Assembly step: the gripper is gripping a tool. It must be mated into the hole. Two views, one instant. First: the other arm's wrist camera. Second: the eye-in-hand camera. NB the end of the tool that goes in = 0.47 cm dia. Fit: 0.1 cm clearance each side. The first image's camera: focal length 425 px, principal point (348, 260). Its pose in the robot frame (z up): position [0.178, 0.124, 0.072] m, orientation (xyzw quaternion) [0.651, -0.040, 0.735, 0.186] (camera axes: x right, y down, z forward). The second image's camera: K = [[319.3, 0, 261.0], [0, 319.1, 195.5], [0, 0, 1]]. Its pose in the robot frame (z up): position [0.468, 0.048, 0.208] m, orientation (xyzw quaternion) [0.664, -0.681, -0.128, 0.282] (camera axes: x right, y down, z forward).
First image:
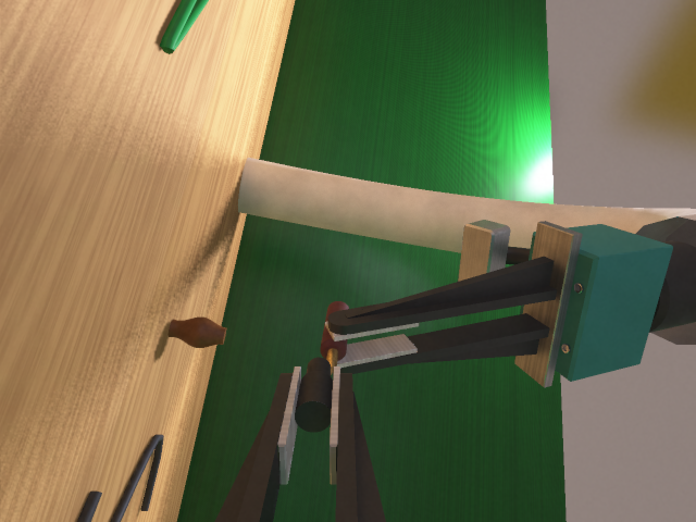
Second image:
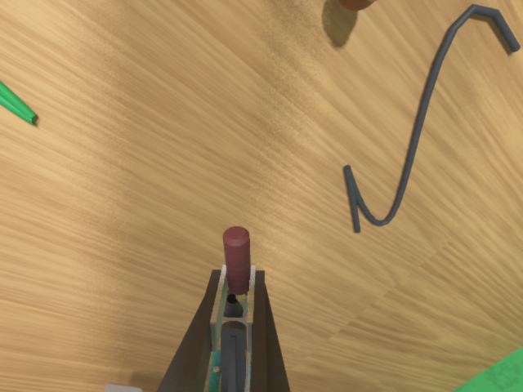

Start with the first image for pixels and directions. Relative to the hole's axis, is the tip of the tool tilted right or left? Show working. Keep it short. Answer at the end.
Tip at (330, 375)
50 mm back along its center line: (337, 315)
If it were straight, that would be at (333, 319)
The difference has a component of 3.5 px right
At about 1.96 px/mm, that's 3.5 / 1.96 = 1.8 mm
Its tail end leans asin(1.8 / 50) = 2° that way, so its tip points left
Final answer: left
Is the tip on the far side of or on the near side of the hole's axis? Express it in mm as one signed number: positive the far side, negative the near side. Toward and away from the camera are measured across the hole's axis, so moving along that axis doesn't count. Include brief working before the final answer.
The first image: tip at (330, 375), hole at (319, 367)
The second image: tip at (240, 303), hole at (232, 298)
Let g be the gap along the axis, d the offset away from the first image's camera, and s the offset to the right in the first image
s ≈ 4.5 mm
In the first image it looks -2.6 mm out along the axis: 0.53 g - 0.85 d + 0.02 s = -2.6
In the second image it looks 4.3 mm across the axis (right is positive): 1.0 d + 0.02 s = 4.3
Solving: g = 1.7 mm, d = 4.2 mm
Final answer: 4.2
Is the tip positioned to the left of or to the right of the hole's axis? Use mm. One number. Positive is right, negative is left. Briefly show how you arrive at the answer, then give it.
Tip at (330, 375), hole at (319, 367)
Gap along the axis ≈ 1.6 mm
Pushed straight in, it lands at (329, 377)
Its miss has a component of 11.5 px right
Scale that way ≈ 2.54 px/mm
Offset = 11.5 / 2.54 = 4.5 mm
Final answer: 4.5
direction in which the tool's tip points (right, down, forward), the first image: [-0.04, 0.36, -0.93]
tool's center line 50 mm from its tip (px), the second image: (236, 242)
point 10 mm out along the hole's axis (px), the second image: (232, 287)
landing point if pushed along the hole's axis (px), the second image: (240, 305)
